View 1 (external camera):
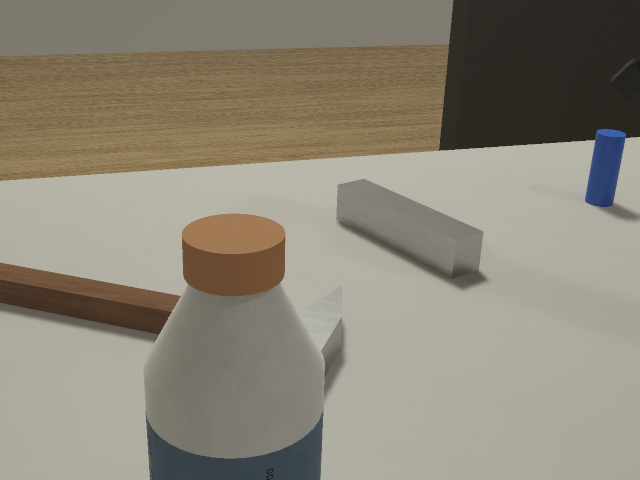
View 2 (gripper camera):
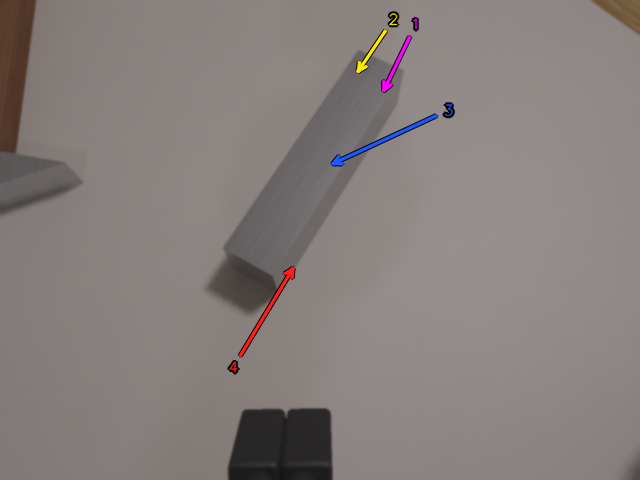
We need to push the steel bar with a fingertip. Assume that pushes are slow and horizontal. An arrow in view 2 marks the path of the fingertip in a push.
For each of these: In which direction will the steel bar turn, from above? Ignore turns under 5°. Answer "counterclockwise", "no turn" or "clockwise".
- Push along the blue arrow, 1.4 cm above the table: counterclockwise
